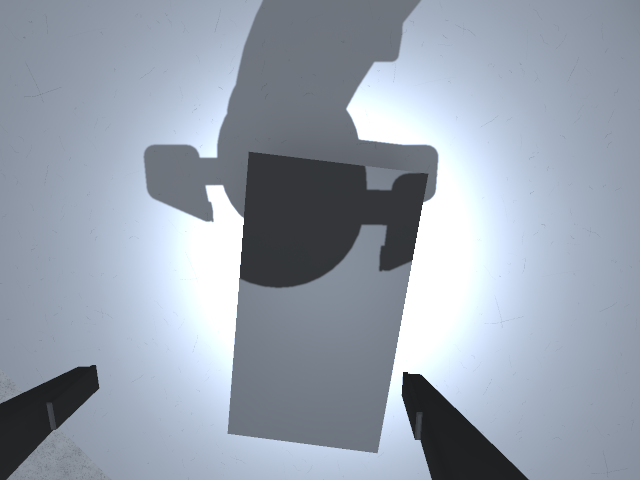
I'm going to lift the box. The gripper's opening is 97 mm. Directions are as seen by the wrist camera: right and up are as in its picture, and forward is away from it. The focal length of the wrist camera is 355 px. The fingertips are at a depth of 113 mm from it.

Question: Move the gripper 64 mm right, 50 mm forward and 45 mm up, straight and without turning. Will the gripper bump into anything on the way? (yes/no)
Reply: no
